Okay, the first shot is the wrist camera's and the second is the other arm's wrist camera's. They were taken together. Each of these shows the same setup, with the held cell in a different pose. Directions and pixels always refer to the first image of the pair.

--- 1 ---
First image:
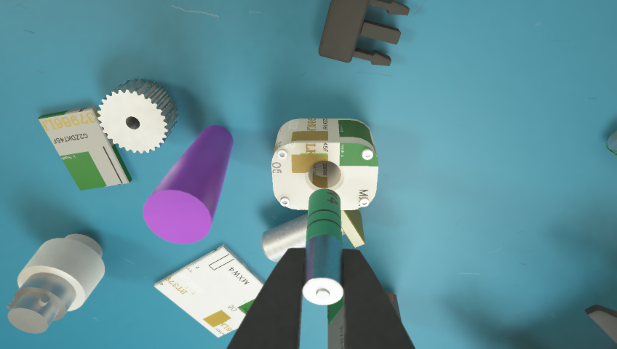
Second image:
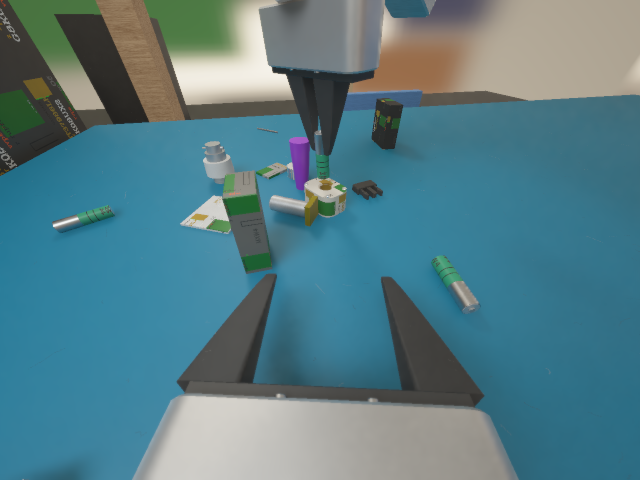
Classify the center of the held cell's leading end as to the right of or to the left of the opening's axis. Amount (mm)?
0.1 mm left
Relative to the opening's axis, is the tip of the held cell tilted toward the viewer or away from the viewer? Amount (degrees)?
3 degrees toward
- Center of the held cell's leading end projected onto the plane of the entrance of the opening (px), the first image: (324, 183)

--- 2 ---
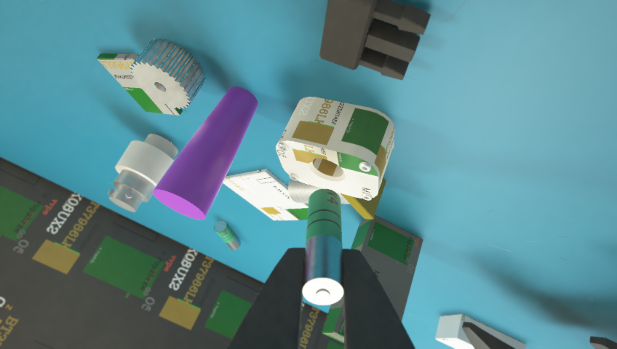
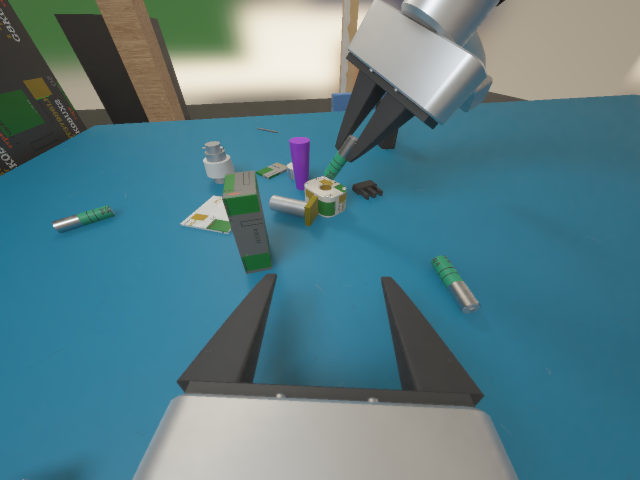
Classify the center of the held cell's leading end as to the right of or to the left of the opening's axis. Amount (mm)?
4.5 mm right
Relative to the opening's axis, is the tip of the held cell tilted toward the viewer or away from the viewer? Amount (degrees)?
30 degrees away
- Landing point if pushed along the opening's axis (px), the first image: (336, 172)

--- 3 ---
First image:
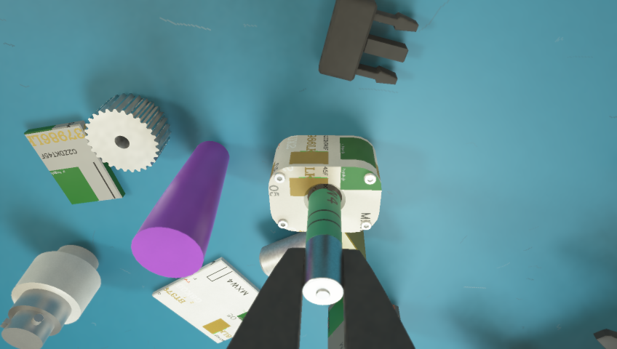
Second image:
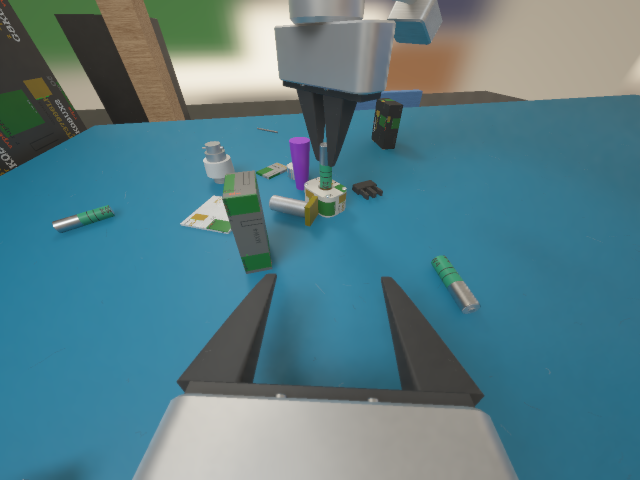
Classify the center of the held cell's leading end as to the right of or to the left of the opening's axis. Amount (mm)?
0.0 mm
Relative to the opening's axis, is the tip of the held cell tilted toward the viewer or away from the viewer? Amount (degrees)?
0 degrees
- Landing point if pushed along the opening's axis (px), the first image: (324, 199)

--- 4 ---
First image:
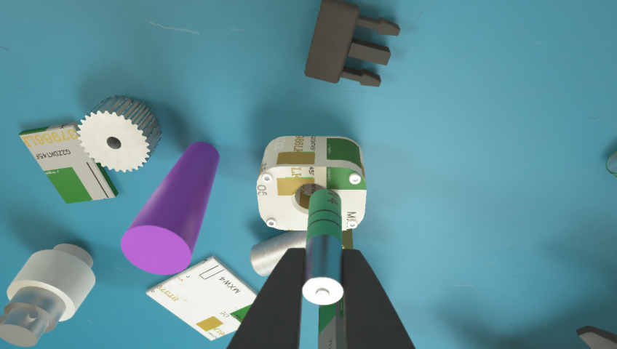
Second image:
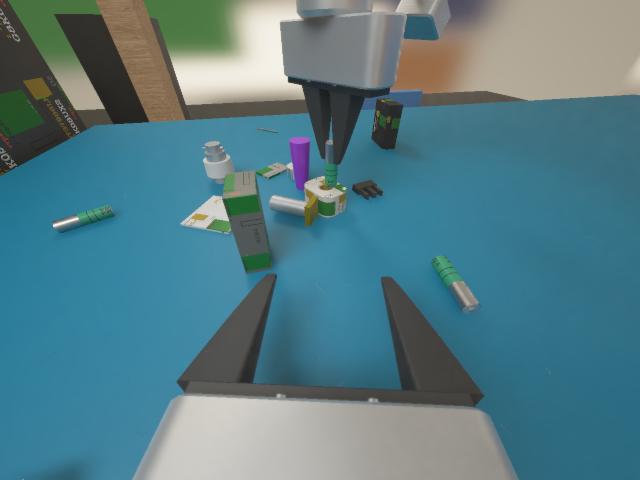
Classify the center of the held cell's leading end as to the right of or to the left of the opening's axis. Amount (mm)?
6.3 mm right
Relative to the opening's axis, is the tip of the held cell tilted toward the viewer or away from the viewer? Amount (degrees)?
0 degrees
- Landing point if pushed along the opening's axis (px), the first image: (325, 195)
